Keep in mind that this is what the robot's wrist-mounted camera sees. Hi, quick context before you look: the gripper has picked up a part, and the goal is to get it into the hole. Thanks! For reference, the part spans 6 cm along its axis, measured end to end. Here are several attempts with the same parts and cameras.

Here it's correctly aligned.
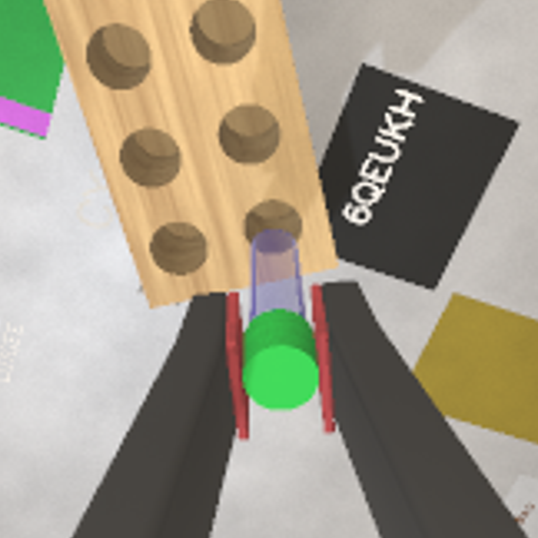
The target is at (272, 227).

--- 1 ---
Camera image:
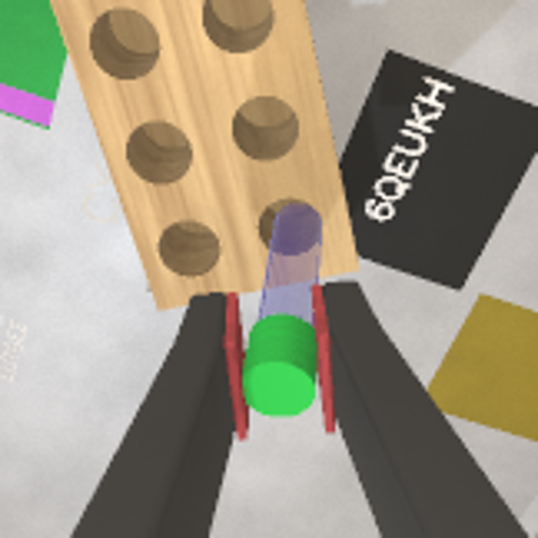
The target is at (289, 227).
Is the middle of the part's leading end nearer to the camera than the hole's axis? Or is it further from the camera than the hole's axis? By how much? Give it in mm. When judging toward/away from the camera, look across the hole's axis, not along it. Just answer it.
nearer, 2 mm
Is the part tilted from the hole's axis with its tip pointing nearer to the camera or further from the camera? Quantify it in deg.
nearer, 7.7°
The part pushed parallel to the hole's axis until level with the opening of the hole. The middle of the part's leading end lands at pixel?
(298, 220)

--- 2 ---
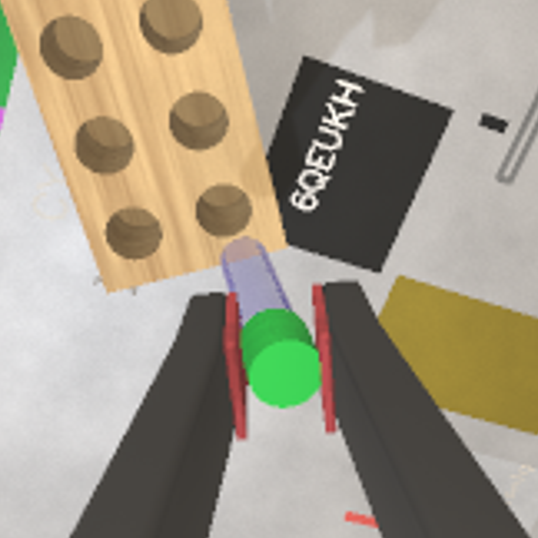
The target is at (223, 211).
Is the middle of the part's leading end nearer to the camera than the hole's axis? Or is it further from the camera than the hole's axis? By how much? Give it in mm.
further, 4 mm
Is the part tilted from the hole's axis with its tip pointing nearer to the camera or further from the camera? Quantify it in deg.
further, 1.3°
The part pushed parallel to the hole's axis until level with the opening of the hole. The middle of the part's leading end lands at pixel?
(238, 221)

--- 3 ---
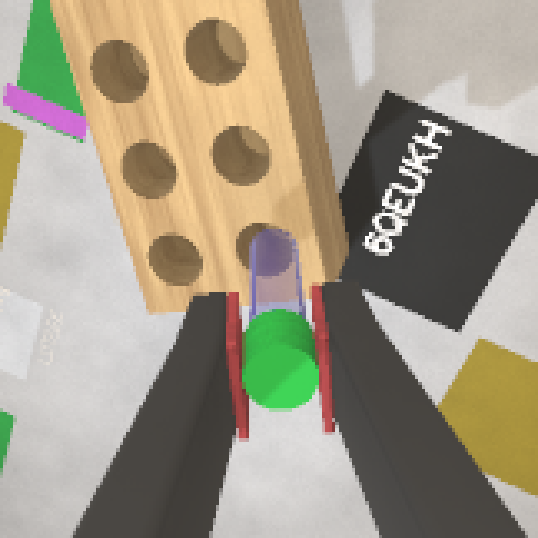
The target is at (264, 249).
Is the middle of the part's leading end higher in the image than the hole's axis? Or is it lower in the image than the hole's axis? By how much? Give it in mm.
higher, 5 mm
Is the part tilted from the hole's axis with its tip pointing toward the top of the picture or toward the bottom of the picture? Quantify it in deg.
0.0°
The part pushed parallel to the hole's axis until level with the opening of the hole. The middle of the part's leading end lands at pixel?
(282, 235)

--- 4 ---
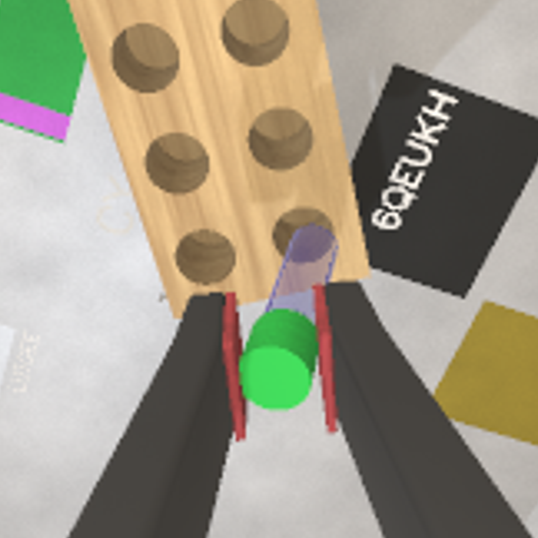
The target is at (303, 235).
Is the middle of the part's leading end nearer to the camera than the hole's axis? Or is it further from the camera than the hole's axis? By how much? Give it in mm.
further, 1 mm
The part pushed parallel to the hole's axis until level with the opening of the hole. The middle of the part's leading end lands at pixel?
(313, 236)

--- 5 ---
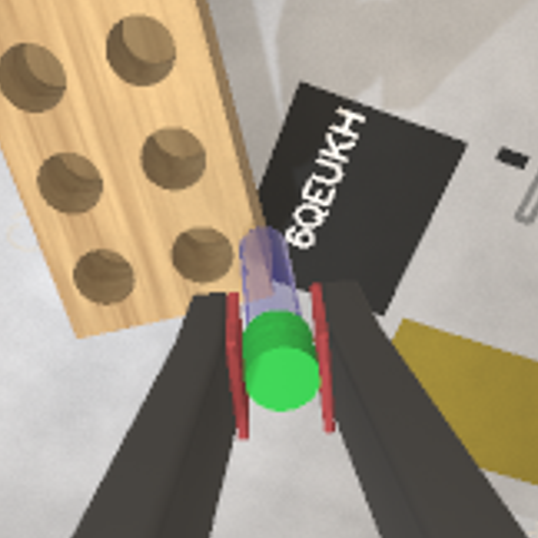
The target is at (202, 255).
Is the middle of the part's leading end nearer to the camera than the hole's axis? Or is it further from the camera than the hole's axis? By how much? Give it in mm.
nearer, 4 mm
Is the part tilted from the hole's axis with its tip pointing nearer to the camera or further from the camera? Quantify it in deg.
nearer, 0.5°
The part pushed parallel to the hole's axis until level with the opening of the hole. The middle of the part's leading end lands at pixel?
(262, 245)

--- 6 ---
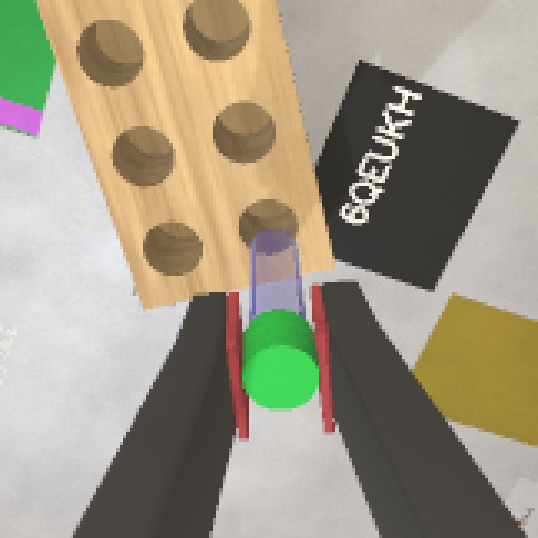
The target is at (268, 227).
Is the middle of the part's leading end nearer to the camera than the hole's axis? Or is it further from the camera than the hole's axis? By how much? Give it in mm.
further, 2 mm
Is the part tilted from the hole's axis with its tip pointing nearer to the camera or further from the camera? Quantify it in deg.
0.0°
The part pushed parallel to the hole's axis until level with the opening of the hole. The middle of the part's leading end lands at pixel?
(273, 233)

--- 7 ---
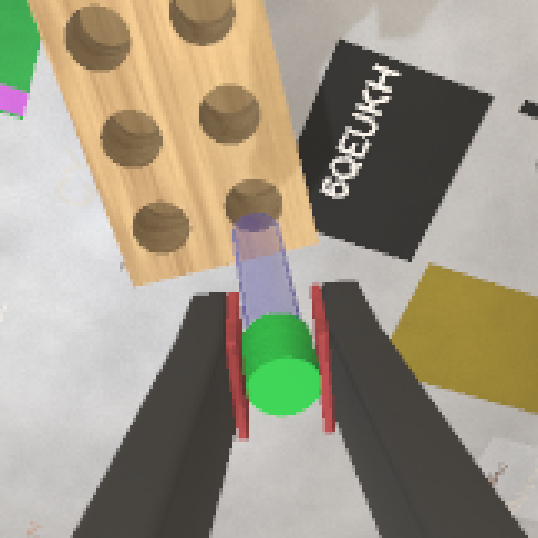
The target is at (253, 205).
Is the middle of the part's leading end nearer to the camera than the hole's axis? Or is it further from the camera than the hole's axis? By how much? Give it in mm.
nearer, 2 mm
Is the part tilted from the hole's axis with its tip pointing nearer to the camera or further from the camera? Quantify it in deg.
nearer, 3.9°
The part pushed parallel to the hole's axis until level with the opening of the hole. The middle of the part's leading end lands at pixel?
(252, 199)
